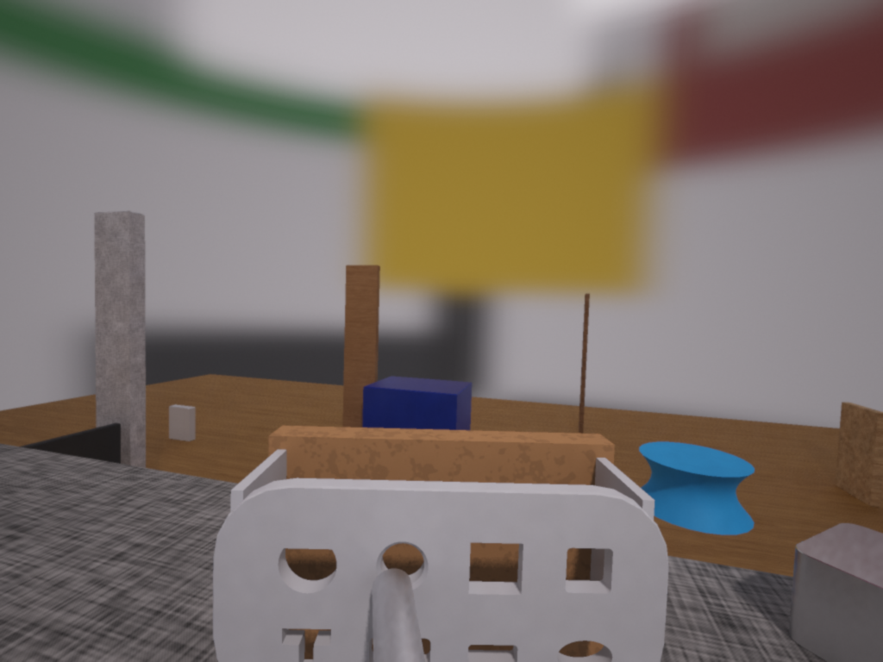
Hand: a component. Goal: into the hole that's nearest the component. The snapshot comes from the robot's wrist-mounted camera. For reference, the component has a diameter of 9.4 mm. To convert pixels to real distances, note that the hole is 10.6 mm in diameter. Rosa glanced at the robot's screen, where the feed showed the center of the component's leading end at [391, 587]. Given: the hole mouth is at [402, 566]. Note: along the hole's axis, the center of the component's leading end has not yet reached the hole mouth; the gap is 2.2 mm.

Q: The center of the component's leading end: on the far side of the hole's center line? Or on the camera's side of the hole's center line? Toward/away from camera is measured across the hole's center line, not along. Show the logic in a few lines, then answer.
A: Tip at [391, 587], hole at [402, 566]
Gap along the axis ≈ 2.2 mm
Pushed straight in, it lands at [392, 581]
Its miss has a component of 16.0 px away from the camera
Scale that way ≈ 4.03 px/mm
Offset = 16.0 / 4.03 = 4.0 mm
Answer: far side
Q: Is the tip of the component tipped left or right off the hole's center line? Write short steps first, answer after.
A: Tip at [391, 587]
10 mm back along its center line: [394, 618]
If it were straight, that would be at [386, 619]
The difference has a component of 7.9 px right
At about 4.73 px/mm, that's 7.9 / 4.73 = 1.7 mm
Its back end leans asin(1.7 / 10) = 10° that way, so its tip points left
Answer: left
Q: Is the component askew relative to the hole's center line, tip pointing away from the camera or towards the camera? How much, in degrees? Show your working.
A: Tip at [391, 587]
10 mm back along its center line: [394, 618]
If it were straight, that would be at [386, 619]
The difference has a component of 1.6 px towards the camera
At about 4.57 px/mm, that's 1.6 / 4.57 = 0.4 mm
Its back end leans asin(0.4 / 10) = 2° that way, so its tip points away from the camera
Answer: 2° away
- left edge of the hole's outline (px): [380, 564]
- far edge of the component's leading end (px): [389, 607]
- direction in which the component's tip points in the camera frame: [-0.18, -0.04, 0.98]
